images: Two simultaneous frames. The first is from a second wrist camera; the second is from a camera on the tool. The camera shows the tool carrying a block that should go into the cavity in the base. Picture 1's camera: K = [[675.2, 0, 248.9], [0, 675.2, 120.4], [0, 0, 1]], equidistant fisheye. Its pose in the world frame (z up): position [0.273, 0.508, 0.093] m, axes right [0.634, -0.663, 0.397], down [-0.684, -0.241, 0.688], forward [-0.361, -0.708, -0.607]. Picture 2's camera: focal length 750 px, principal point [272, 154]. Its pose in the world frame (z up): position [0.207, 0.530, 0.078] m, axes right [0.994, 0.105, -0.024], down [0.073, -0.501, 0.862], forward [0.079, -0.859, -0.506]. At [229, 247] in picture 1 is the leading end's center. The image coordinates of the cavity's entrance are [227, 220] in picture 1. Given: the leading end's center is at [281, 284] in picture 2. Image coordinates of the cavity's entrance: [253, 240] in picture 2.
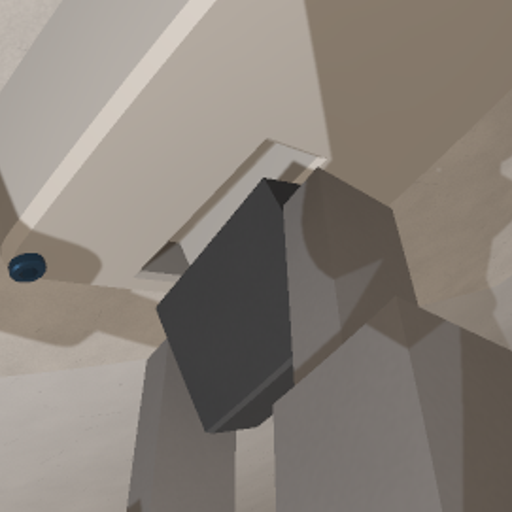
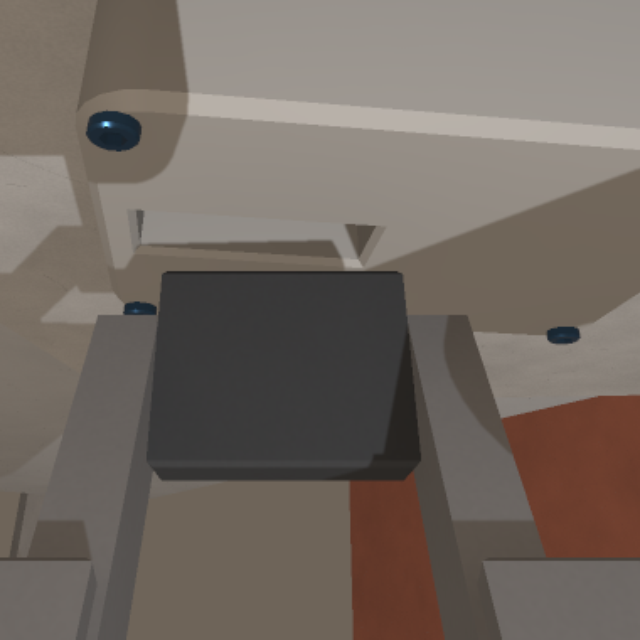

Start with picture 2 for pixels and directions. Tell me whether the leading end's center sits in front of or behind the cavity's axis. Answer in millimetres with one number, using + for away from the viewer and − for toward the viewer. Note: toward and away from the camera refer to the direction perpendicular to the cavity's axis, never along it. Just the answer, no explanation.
-8

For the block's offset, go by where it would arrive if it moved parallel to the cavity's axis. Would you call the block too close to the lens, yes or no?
Yes

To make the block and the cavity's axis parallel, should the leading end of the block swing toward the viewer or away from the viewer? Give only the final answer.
toward

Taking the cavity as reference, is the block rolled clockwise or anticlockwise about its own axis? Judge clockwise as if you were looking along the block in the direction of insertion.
anticlockwise

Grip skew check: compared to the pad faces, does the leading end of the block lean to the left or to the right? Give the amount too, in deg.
0 degrees
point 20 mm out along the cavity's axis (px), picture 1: [273, 310]
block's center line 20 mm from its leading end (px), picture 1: [279, 350]
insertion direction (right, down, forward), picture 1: [-0.40, -0.69, 0.61]
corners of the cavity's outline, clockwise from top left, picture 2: [134, 212], [378, 229], [358, 265], [139, 251]
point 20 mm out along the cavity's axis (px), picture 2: [248, 366]
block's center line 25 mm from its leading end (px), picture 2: [283, 470]
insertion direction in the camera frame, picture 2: [0.02, -0.86, 0.51]
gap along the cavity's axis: 10 mm
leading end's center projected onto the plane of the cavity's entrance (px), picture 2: [283, 218]
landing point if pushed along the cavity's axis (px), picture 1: [206, 199]

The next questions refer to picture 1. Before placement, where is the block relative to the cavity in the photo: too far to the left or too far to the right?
It's too far to the left.

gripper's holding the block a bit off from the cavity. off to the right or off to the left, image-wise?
to the left

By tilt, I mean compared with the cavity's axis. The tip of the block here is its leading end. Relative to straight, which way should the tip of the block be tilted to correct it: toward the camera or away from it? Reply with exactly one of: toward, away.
toward
